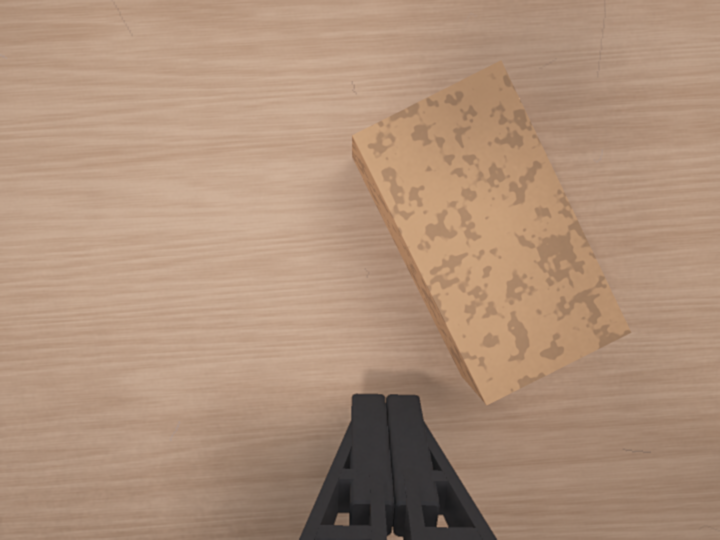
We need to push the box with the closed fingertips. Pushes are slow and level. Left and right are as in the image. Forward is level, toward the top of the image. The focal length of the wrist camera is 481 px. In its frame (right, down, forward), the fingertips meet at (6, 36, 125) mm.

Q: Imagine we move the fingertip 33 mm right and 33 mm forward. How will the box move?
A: It slides, and turns counterclockwise by about 35° (seen from above).
